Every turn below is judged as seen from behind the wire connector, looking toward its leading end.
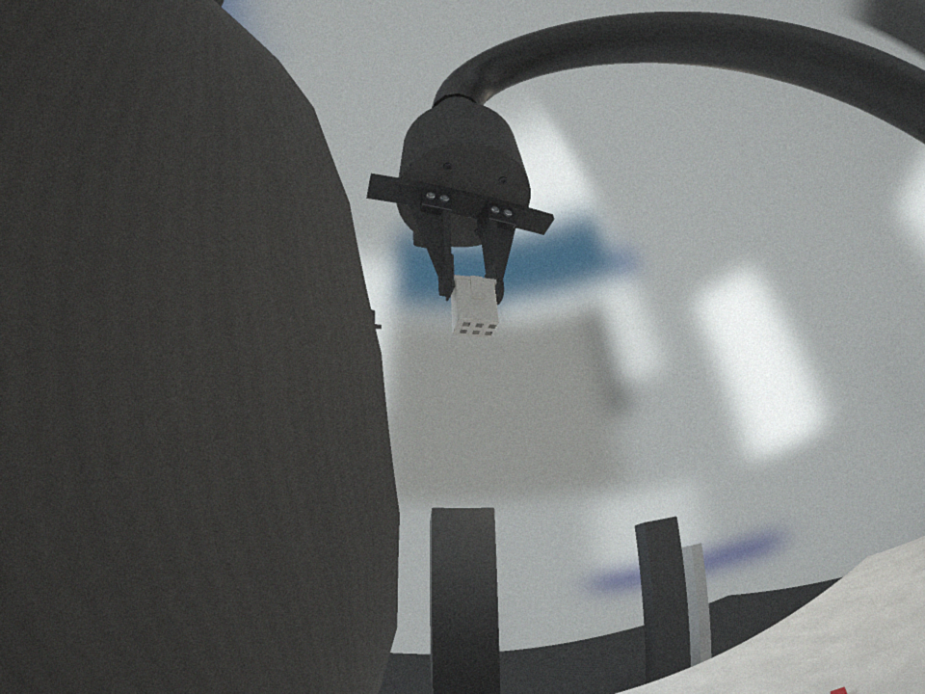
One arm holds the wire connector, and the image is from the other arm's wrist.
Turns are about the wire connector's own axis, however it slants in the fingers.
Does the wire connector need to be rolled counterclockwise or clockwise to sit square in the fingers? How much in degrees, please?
Counterclockwise, 5°
